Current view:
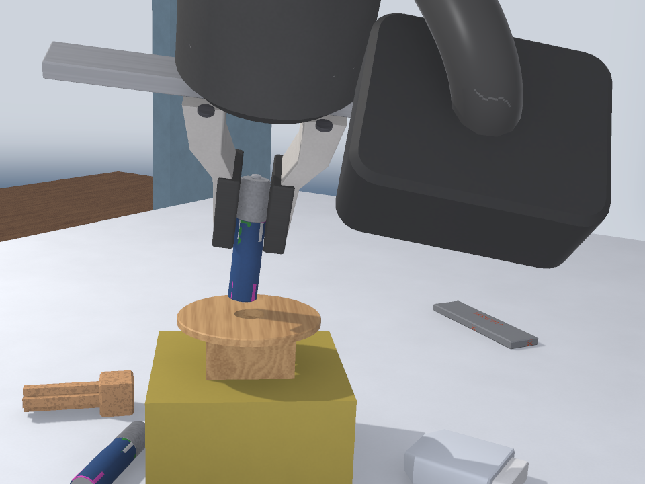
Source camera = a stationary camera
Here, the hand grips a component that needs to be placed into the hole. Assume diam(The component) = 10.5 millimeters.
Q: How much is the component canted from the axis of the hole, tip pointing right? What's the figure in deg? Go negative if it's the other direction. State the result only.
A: -5

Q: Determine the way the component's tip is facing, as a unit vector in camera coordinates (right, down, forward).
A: [-0.13, 0.97, 0.22]

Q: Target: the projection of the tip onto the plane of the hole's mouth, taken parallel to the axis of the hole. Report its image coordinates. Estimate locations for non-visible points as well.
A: (242, 310)

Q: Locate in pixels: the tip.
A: (242, 298)

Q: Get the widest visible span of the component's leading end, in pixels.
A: 28 px

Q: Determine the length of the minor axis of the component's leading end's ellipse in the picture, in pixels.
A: 8 px

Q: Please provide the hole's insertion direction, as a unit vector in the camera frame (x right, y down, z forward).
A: [-0.04, 0.97, 0.23]

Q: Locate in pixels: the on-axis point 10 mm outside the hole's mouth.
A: (250, 287)

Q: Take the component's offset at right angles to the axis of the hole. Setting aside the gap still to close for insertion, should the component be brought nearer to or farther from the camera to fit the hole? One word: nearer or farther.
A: nearer

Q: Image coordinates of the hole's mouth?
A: (249, 313)

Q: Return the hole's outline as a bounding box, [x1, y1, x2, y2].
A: [234, 309, 264, 318]

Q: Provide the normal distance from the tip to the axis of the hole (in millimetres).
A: 4.3 mm

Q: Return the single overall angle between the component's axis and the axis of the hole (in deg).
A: 5°
